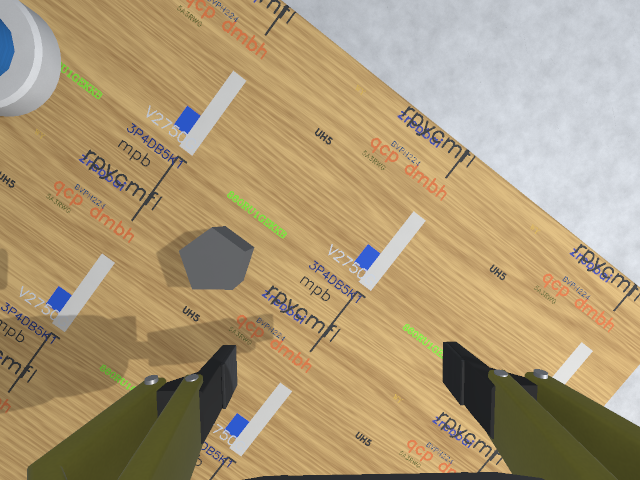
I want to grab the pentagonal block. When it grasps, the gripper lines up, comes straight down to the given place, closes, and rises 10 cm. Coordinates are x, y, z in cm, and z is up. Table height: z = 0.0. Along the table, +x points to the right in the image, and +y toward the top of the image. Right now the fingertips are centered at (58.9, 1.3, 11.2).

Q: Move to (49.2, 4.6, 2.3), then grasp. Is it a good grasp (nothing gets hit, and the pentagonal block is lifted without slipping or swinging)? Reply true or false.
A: true

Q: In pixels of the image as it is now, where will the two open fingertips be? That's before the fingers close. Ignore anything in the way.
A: (140, 270) and (272, 268)
